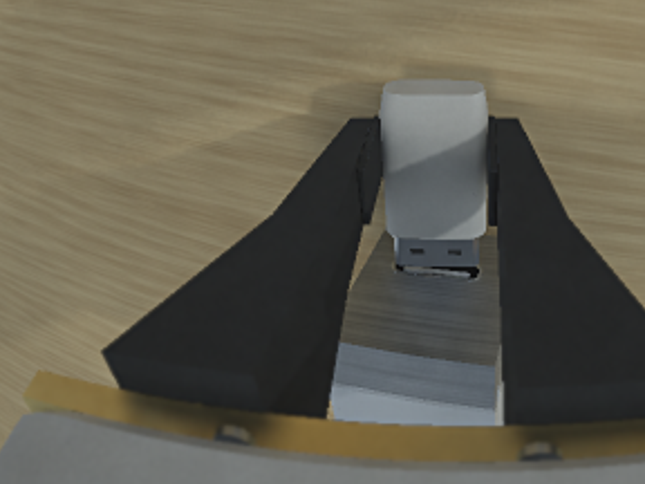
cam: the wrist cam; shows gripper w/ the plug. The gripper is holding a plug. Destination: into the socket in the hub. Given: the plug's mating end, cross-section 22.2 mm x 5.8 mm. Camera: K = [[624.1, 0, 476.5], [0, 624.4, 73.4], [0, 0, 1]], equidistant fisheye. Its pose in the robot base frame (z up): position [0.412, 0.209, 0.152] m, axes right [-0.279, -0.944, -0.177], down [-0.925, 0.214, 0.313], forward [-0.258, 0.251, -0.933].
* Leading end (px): (437, 261)
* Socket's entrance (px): (436, 268)
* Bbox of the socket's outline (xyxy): [394, 258, 478, 279]
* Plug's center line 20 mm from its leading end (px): (435, 196)
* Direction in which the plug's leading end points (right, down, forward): [-0.01, 0.95, 0.32]
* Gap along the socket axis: 1.8 mm
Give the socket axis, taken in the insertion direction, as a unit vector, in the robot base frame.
[-0.96, 0.29, 0.00]
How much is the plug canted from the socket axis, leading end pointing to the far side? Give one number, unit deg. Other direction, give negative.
0.0
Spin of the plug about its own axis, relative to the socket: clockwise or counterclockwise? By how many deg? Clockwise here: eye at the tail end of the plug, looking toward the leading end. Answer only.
10.2° counterclockwise
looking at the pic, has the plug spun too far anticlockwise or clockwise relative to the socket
anticlockwise
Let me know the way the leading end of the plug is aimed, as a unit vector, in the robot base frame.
[-0.96, 0.29, 0.00]
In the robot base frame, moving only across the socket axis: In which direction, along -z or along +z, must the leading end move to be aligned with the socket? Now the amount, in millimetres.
1.0 mm +z
